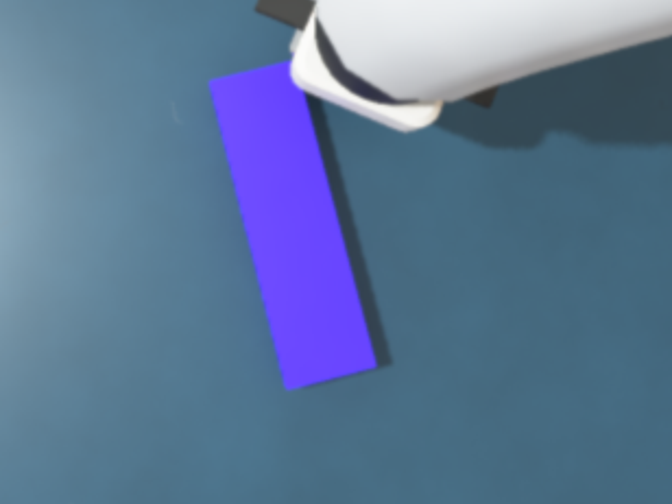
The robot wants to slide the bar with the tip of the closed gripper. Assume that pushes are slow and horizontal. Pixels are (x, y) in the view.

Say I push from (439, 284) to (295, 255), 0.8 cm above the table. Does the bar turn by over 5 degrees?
Yes.

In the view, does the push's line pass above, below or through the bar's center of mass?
Below it

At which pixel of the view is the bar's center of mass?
(289, 220)
